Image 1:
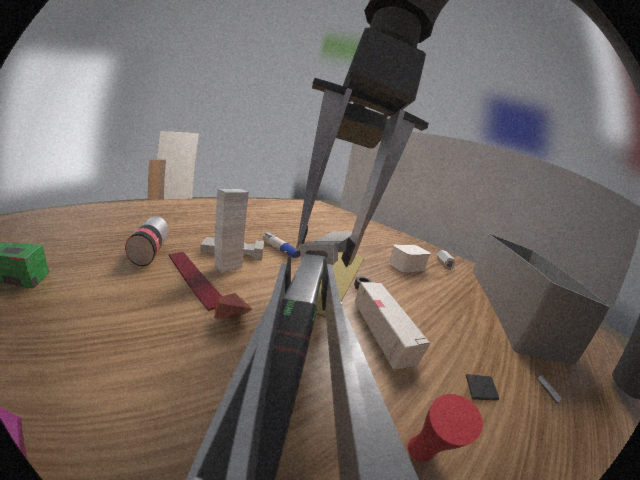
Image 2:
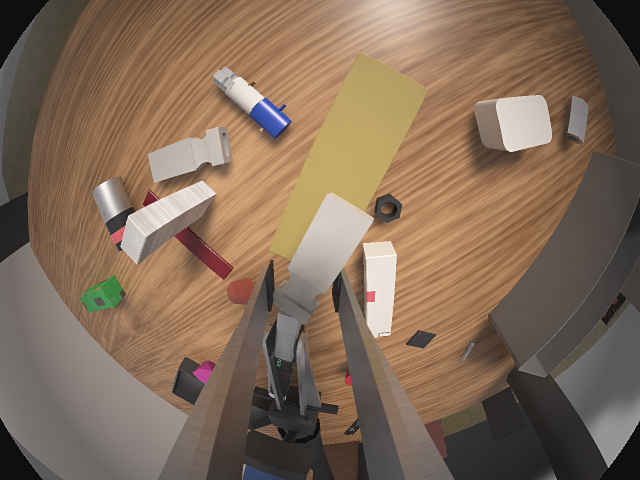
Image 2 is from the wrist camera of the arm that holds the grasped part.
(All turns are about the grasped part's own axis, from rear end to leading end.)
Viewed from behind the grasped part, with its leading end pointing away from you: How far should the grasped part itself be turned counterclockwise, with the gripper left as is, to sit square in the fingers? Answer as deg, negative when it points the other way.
24
